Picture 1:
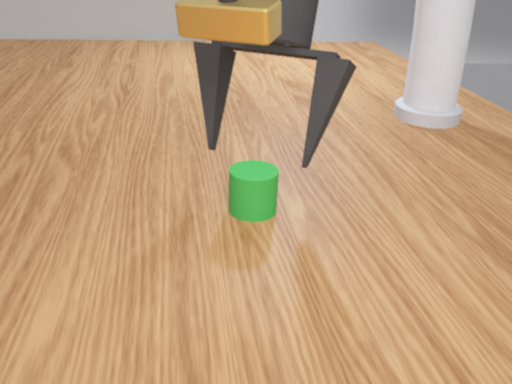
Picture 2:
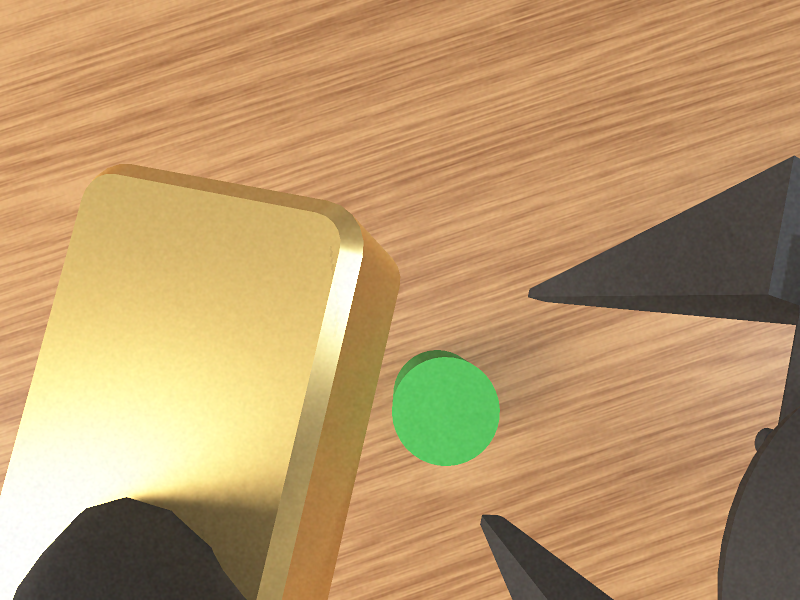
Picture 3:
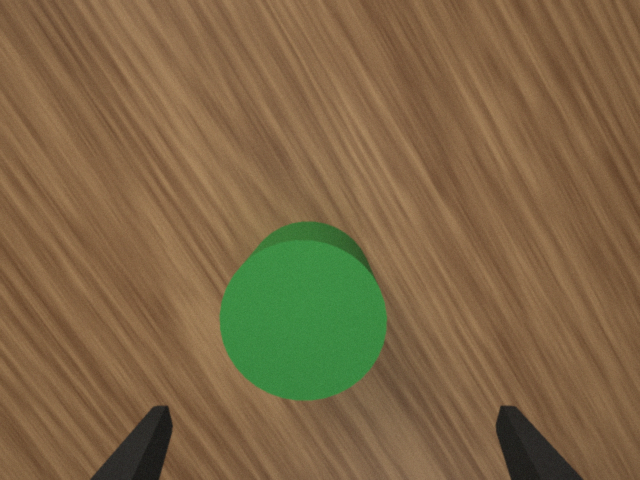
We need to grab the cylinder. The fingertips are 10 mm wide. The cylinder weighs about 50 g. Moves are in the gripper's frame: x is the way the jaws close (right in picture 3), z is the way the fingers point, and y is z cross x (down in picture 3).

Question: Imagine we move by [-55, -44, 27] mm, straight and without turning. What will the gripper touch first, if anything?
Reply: The cylinder
